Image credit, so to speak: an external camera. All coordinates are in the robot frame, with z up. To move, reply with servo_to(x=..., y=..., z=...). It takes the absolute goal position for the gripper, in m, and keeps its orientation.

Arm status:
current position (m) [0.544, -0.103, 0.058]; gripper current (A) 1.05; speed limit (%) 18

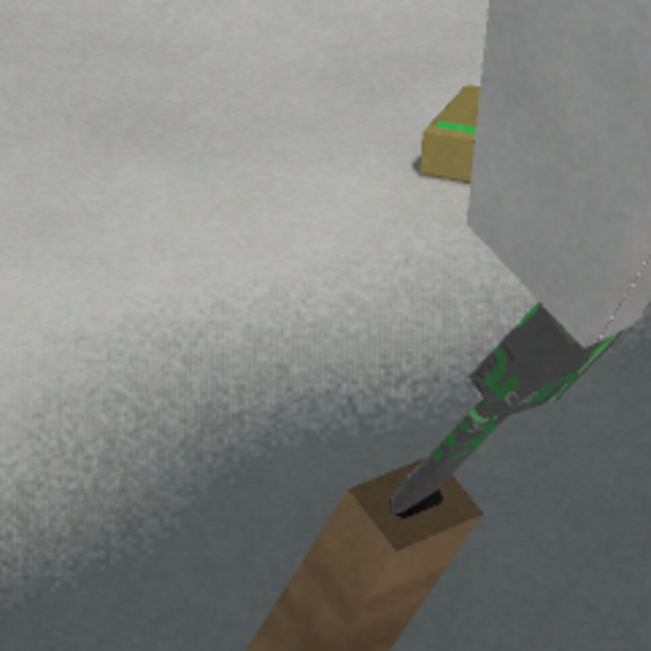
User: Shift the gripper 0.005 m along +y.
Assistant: servo_to(x=0.544, y=-0.098, z=0.058)
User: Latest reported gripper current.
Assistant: 1.05 A
